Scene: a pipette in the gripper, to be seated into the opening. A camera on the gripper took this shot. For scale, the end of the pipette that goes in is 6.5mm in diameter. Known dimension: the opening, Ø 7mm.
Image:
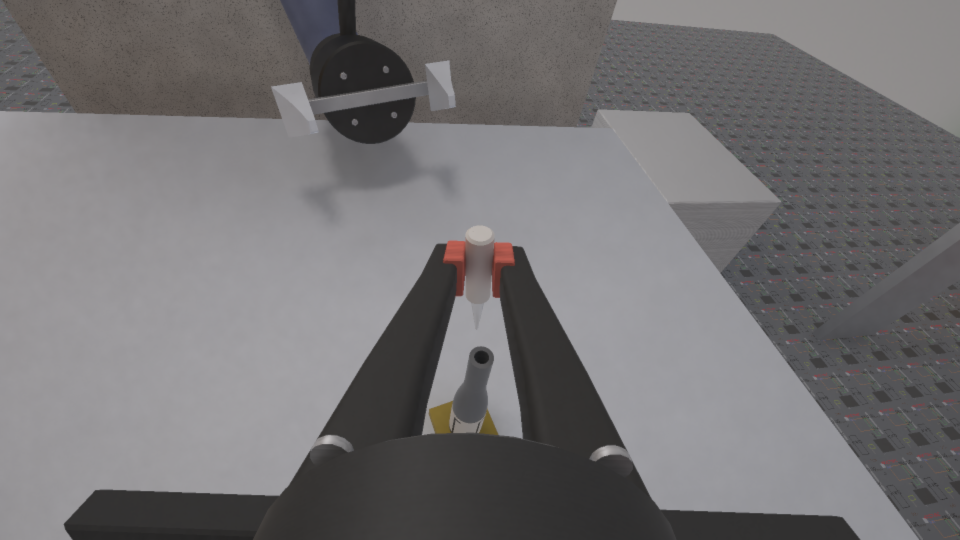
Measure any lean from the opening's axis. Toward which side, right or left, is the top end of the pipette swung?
left
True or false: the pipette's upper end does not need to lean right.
false
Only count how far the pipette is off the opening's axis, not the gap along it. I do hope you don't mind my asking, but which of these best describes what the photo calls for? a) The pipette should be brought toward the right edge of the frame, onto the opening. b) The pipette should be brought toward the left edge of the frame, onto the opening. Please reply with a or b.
a
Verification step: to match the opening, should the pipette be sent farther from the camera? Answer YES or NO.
NO
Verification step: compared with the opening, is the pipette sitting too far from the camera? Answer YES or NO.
YES
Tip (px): (476, 328)
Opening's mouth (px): (481, 357)
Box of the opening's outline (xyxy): [474, 350, 489, 364]
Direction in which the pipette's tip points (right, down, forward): [-0.03, 0.67, 0.74]
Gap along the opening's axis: 7.8 mm
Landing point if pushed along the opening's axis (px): (474, 337)
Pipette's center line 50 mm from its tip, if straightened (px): (491, 253)
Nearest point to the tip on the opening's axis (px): (483, 348)
